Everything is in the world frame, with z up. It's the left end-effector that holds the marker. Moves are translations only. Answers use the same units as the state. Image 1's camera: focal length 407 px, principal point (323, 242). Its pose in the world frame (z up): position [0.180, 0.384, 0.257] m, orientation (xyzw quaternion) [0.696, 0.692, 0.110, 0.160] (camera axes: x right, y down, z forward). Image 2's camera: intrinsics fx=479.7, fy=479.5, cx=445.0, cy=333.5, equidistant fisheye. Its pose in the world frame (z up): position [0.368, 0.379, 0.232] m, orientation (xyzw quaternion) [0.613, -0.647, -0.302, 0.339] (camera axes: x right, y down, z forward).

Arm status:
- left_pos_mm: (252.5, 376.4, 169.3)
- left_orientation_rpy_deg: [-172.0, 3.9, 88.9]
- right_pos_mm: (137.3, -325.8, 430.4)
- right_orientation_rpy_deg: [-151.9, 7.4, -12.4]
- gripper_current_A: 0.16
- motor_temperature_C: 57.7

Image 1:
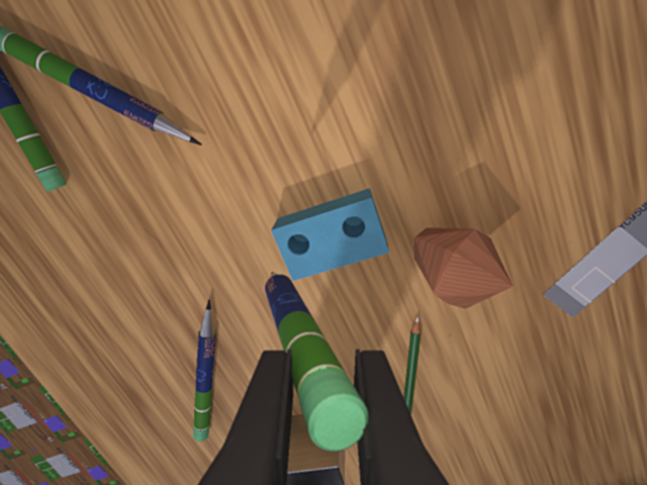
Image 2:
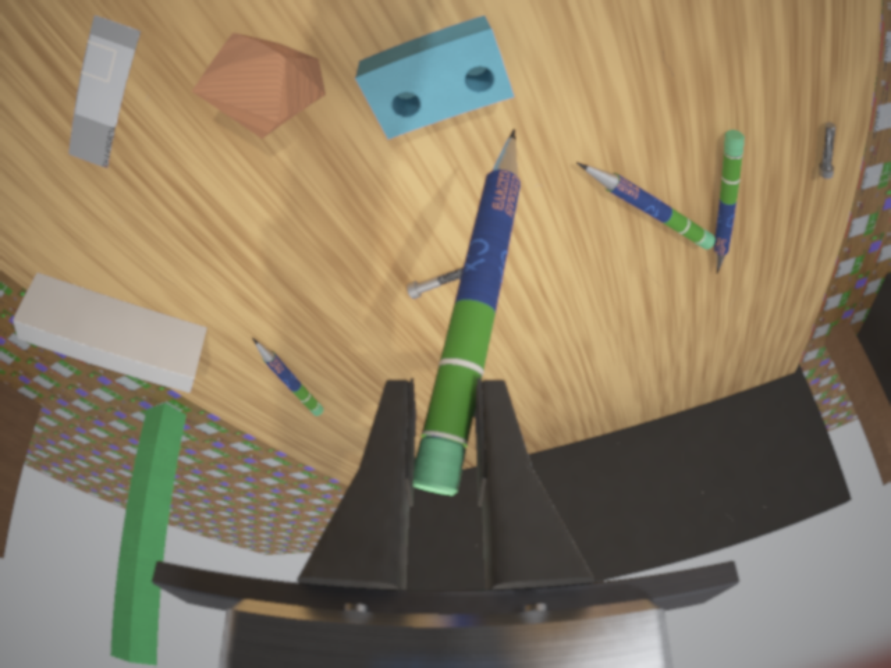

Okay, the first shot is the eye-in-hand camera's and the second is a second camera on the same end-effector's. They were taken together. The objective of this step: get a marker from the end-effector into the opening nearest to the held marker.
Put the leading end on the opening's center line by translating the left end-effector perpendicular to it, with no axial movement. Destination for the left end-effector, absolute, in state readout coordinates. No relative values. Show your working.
Now at (252.5, 376.4, 169.3)
Move by (2.2, 8.0, 0.0)
x: 252.5 + 2.2 = 254.7
y: 376.4 + 8.0 = 384.4
z: 169.3 + 0.0 = 169.3
Answer: (254.7, 384.4, 169.3)
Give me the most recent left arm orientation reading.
[-172.0, 3.9, 88.9]
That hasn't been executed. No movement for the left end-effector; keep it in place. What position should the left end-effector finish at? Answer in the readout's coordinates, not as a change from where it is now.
(252.5, 376.4, 169.3)
